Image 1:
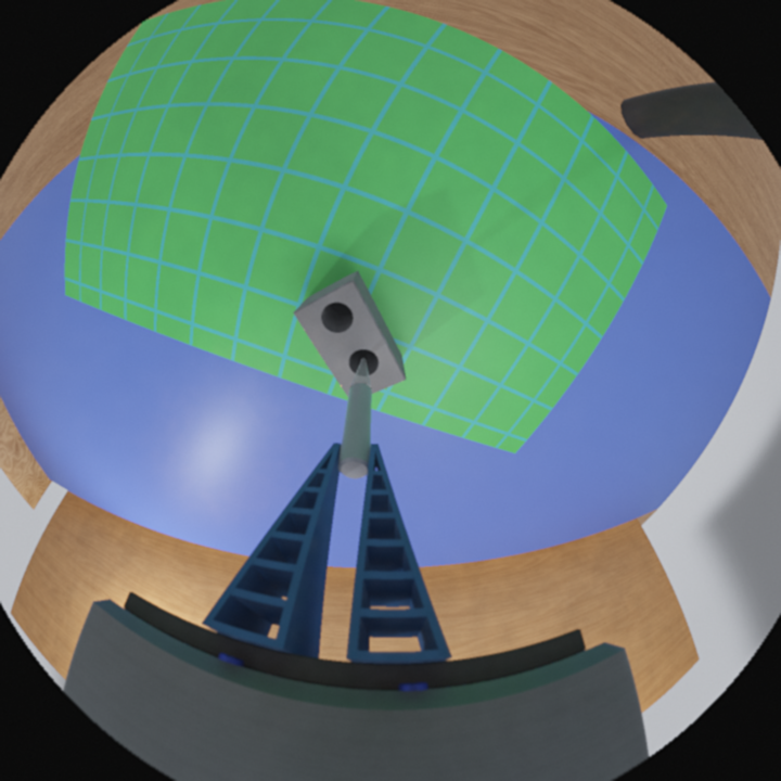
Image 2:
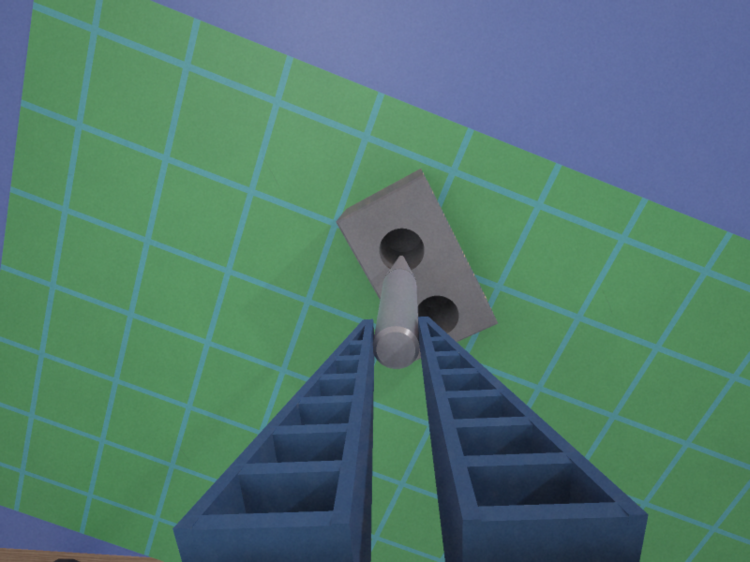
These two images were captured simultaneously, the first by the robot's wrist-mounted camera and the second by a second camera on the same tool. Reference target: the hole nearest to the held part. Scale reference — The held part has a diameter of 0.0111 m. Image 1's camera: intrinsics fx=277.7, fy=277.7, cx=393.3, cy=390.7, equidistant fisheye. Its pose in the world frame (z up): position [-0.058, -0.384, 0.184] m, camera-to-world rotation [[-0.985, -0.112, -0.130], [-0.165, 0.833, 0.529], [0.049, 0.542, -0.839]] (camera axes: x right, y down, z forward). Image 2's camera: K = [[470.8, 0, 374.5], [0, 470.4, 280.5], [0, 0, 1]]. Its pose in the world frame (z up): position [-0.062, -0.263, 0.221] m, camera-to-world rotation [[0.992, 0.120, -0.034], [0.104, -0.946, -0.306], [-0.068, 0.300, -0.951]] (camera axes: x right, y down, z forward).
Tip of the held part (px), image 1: [363, 359]
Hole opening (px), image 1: [363, 363]
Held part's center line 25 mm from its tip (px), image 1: [361, 381]
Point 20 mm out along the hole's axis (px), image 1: [362, 379]
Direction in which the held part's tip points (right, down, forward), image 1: [-0.05, -0.54, 0.84]
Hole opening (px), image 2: [401, 250]
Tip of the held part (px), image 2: [401, 258]
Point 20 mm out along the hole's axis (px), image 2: [400, 263]
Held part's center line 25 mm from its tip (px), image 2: [400, 276]
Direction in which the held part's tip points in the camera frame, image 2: [0.07, -0.30, 0.95]
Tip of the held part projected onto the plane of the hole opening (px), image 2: [401, 257]
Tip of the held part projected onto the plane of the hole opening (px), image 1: [363, 358]
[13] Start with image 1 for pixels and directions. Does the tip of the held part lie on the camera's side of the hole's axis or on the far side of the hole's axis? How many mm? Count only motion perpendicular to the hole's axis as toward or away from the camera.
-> 3 mm to the camera's side
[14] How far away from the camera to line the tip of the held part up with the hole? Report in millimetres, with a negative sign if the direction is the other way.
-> 3
